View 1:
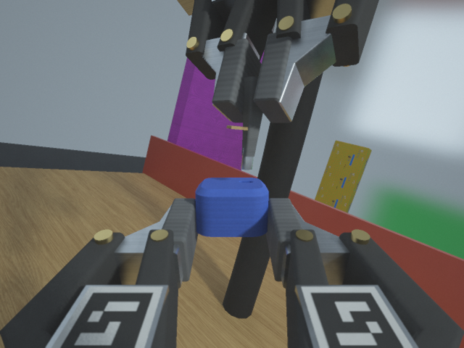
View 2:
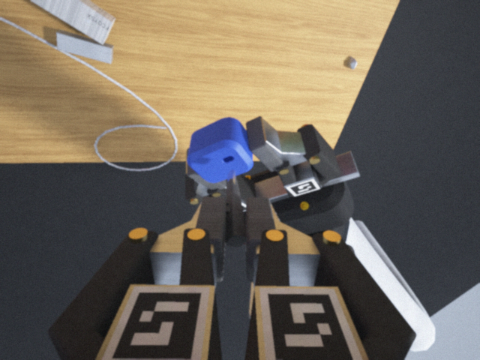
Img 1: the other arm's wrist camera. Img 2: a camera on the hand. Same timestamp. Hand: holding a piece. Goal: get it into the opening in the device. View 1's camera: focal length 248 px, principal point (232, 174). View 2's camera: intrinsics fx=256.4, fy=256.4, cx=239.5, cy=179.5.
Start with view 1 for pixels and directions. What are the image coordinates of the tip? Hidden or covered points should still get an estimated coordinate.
(246, 169)
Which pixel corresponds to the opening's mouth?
(246, 181)
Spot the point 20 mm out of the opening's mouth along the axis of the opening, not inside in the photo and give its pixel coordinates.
(246, 126)
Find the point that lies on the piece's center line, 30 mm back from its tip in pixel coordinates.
(256, 80)
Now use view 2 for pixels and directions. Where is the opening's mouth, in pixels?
(228, 159)
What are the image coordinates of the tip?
(231, 173)
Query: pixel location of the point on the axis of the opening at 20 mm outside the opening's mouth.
(226, 200)
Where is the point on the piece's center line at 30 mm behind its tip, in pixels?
(236, 240)
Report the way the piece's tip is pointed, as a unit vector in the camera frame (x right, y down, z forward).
[-0.08, -0.75, 0.66]
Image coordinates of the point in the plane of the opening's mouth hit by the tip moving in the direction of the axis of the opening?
(231, 163)
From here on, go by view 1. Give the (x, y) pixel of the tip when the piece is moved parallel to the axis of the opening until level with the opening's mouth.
(246, 183)
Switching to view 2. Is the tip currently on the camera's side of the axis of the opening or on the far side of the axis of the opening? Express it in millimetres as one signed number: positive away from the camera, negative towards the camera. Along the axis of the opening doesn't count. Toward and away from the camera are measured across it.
2.3
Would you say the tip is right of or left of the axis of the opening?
right
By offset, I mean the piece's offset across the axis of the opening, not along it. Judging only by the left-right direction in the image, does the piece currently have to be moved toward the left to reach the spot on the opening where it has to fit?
Yes
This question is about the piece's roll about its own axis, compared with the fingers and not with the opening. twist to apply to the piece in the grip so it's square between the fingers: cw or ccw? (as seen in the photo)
ccw
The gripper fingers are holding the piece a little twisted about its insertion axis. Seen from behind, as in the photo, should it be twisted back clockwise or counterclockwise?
Counterclockwise
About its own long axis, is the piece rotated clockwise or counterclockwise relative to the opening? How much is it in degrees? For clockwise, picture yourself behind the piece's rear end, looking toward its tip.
Hard to tell from this view: probably between 7° counterclockwise and 39° counterclockwise. I'd look again from closer, or from another side.
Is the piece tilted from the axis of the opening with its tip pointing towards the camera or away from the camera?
away
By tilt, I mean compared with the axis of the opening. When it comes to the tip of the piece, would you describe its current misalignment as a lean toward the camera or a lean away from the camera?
Away
